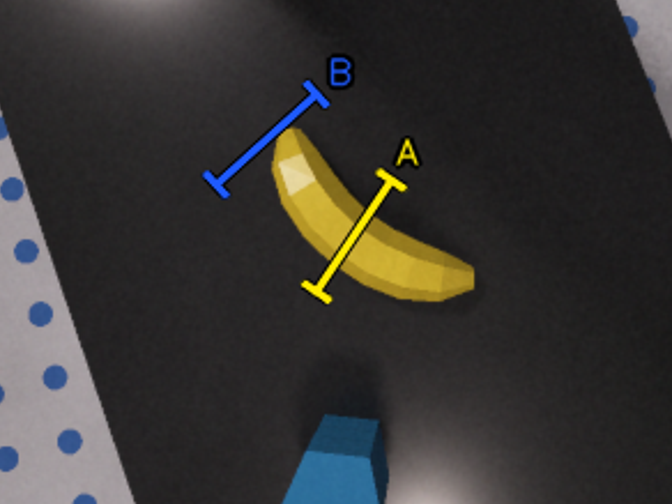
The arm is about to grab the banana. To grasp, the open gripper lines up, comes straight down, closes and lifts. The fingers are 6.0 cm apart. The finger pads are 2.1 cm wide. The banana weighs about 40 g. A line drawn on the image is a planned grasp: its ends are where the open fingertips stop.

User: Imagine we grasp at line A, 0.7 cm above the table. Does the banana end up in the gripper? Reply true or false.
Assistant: true
